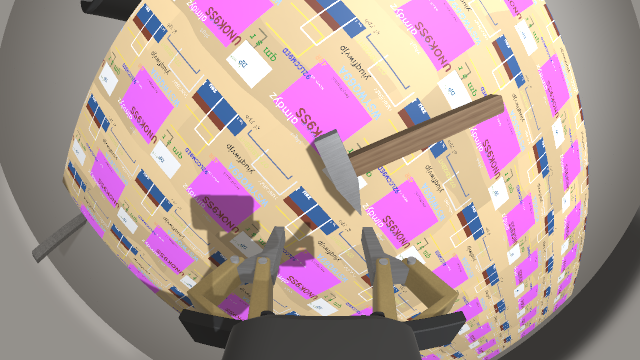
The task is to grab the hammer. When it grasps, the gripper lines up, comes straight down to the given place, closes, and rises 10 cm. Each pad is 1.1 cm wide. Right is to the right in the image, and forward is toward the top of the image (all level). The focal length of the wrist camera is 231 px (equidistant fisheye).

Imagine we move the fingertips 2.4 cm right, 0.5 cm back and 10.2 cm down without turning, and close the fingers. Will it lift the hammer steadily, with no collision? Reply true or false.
true

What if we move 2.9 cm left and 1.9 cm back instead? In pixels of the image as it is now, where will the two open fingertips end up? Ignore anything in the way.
(246, 254) and (315, 257)

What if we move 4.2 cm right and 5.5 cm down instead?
(344, 197) and (399, 197)
